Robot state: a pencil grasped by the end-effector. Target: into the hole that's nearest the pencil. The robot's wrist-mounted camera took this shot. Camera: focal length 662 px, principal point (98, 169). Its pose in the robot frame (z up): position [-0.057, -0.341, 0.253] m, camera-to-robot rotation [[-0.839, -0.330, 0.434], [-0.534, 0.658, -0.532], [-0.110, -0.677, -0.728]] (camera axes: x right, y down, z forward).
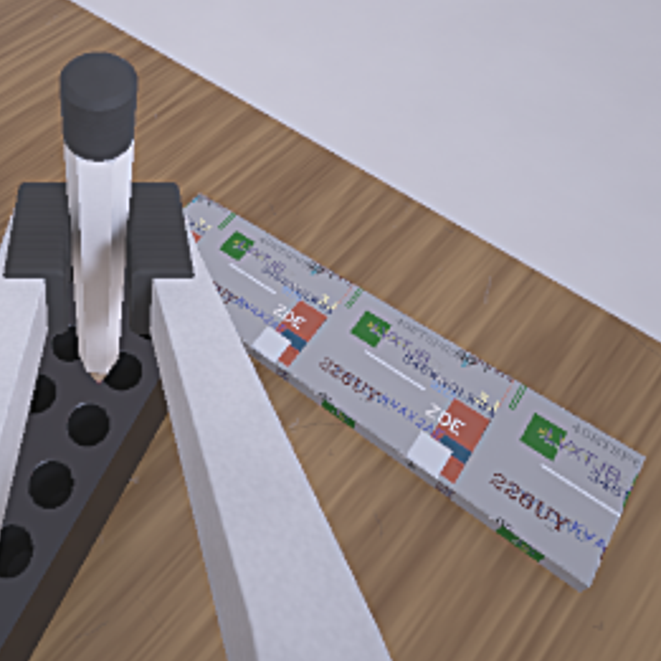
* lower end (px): (98, 381)
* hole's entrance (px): (88, 423)
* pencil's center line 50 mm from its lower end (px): (98, 317)
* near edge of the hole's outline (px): (93, 444)
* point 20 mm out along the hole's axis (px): (80, 398)
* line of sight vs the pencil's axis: 16.8°
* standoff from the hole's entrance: 30.2 mm
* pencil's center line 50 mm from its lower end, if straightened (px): (76, 290)
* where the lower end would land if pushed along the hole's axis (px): (108, 422)

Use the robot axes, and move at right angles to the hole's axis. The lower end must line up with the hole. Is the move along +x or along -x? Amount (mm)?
+x, 5.7 mm

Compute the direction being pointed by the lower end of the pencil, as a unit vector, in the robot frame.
[0.17, -0.07, -0.98]

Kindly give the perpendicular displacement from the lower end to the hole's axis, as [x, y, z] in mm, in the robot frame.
[5.7, 3.8, 0.0]

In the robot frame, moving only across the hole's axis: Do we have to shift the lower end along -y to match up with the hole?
no

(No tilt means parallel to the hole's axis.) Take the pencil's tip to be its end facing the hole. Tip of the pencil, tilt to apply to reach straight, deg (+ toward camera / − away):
9.8°

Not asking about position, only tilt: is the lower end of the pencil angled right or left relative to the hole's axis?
left
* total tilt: 10.5°
